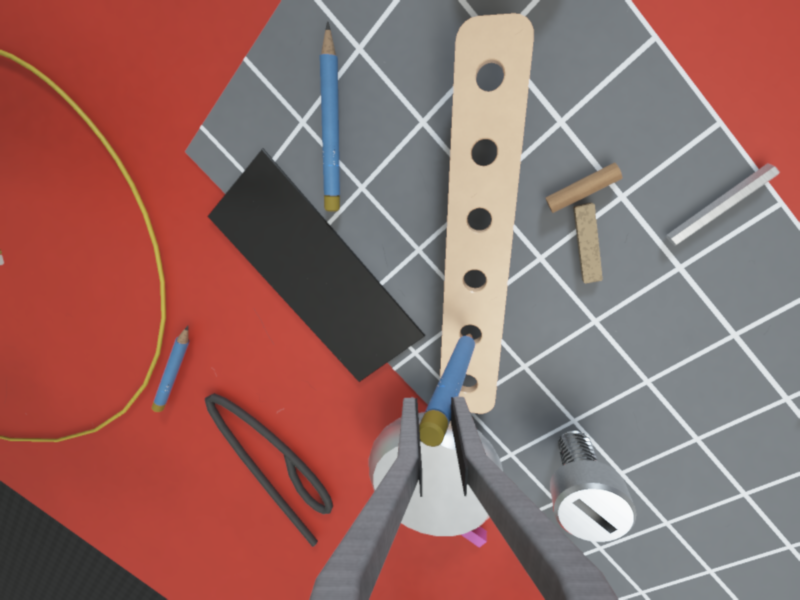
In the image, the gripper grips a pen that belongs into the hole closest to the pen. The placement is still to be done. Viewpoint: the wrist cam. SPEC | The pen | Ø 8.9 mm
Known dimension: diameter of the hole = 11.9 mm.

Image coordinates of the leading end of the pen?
[470, 334]

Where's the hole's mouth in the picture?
[470, 335]

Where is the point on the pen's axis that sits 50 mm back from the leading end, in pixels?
[453, 377]

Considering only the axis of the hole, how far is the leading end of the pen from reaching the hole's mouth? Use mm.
2 mm

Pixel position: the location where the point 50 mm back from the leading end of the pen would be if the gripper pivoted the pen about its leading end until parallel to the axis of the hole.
[463, 385]

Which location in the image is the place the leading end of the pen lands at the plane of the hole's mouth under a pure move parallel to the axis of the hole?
[470, 332]

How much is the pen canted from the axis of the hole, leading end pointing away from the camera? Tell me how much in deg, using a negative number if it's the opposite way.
3

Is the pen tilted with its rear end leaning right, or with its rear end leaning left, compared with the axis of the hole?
Left

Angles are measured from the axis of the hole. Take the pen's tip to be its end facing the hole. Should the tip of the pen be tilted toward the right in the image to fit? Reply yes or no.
no
